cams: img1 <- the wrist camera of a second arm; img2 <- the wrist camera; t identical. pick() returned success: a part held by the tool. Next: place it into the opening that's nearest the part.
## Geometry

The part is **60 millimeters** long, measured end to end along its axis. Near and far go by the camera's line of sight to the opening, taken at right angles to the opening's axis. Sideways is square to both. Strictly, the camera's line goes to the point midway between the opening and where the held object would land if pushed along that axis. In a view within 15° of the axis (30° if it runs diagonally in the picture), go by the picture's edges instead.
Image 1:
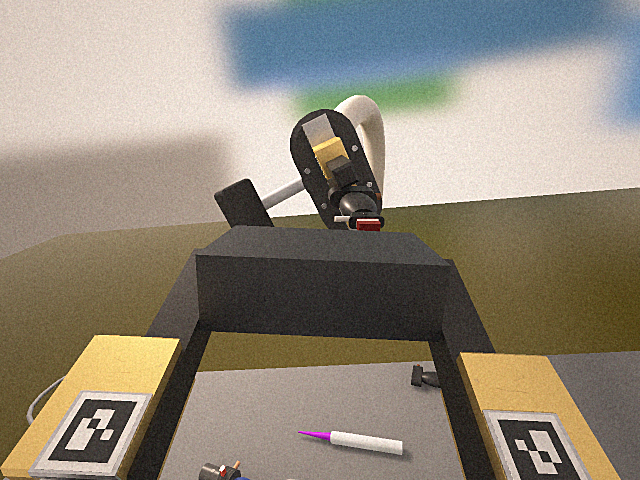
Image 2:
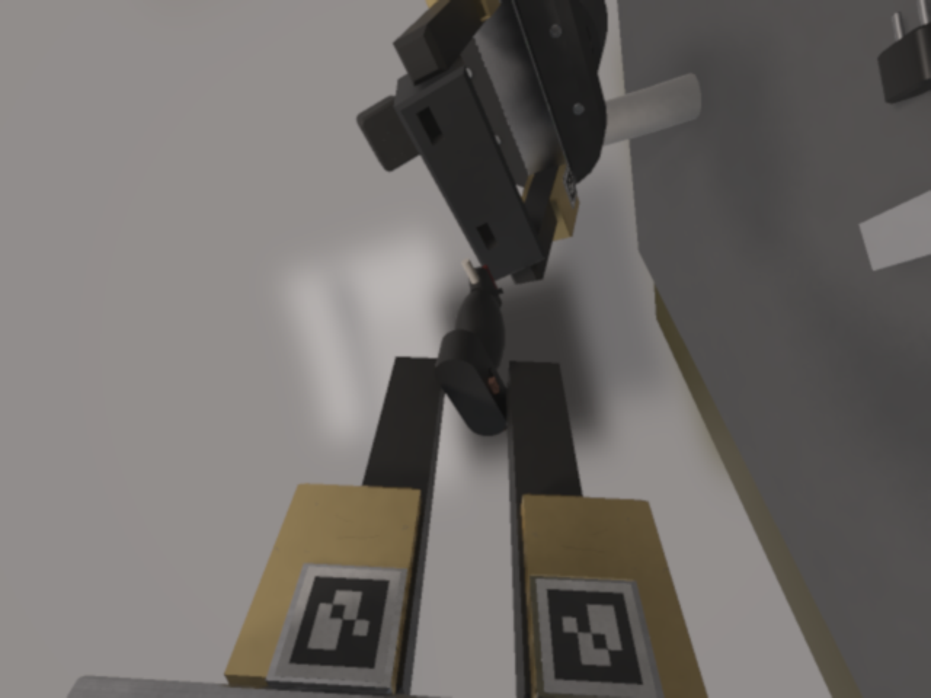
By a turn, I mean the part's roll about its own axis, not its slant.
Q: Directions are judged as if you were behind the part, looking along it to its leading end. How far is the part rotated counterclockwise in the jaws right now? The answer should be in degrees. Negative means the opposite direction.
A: 26
